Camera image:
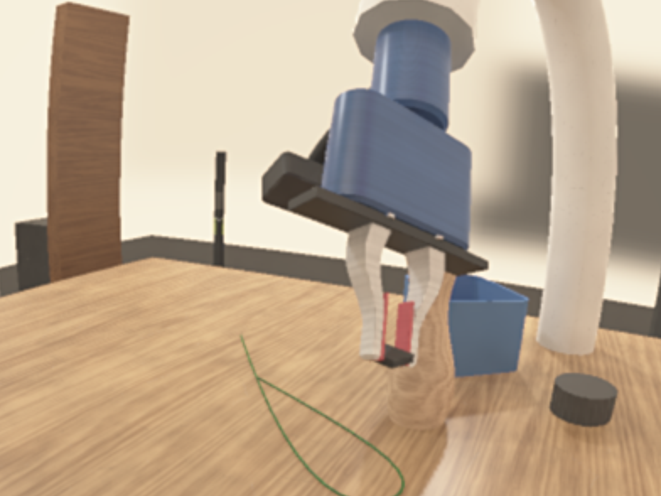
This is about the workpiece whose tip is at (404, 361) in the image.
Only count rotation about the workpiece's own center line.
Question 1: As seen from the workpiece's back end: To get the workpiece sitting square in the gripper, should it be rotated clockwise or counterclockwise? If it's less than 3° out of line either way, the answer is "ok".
Counterclockwise
